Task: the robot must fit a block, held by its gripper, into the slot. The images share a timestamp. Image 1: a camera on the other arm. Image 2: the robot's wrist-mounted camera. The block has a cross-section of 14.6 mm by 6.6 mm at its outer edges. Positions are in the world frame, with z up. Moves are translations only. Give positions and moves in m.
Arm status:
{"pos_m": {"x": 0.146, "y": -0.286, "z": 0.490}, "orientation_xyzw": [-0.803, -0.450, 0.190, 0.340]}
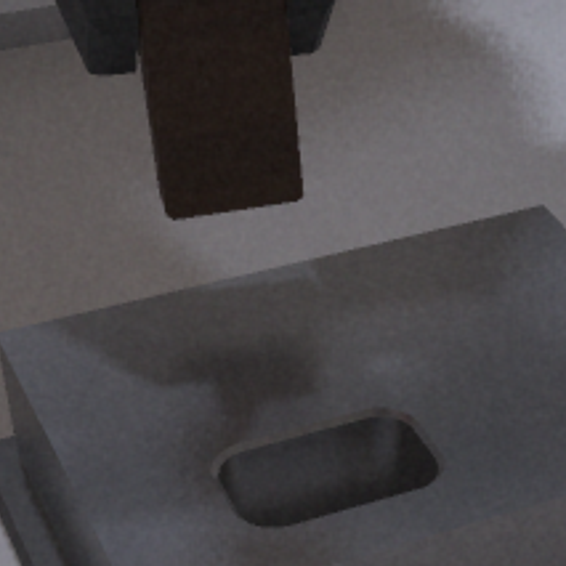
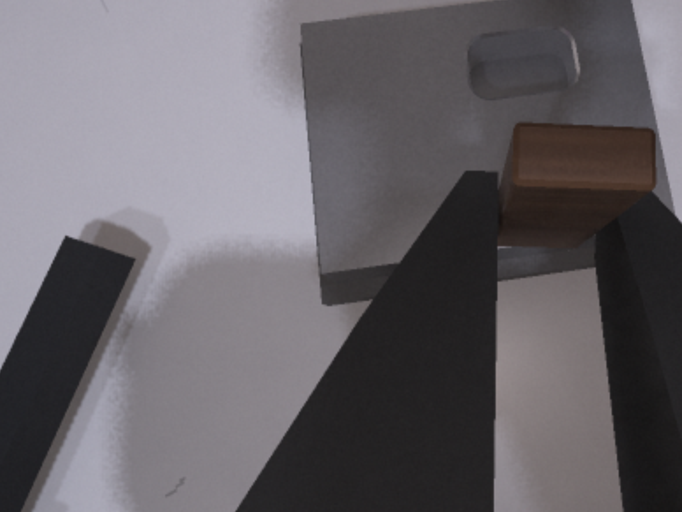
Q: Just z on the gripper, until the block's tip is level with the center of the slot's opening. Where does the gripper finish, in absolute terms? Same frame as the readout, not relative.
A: {"x": 0.146, "y": -0.286, "z": 0.480}
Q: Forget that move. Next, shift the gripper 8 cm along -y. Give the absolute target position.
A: {"x": 0.146, "y": -0.366, "z": 0.490}
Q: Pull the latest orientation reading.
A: [-0.803, -0.450, 0.190, 0.340]
